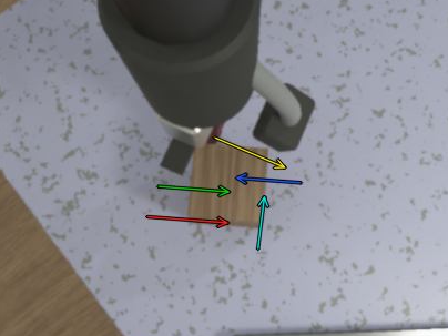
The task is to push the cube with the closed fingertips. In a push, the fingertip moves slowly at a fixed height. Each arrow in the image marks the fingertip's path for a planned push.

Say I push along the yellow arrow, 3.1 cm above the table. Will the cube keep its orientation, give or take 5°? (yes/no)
no
